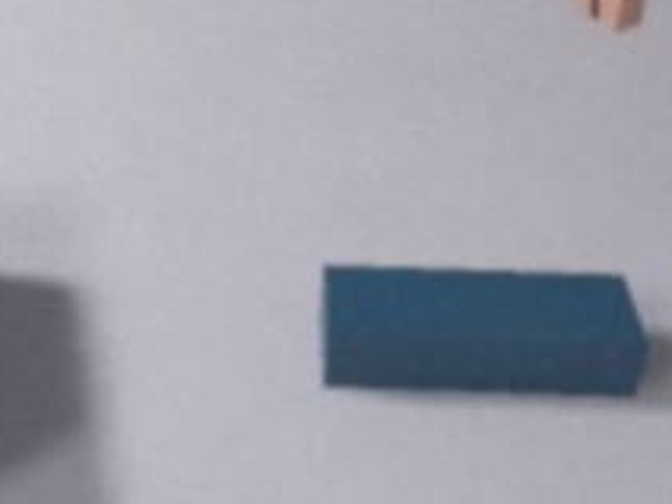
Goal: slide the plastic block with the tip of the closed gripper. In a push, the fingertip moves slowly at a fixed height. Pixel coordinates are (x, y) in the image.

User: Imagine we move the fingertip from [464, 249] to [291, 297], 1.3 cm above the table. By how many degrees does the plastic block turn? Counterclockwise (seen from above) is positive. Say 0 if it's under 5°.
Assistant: 16

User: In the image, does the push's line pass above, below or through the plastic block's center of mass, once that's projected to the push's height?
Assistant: Above it

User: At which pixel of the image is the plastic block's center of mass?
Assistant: [476, 329]

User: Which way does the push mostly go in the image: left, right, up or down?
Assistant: left
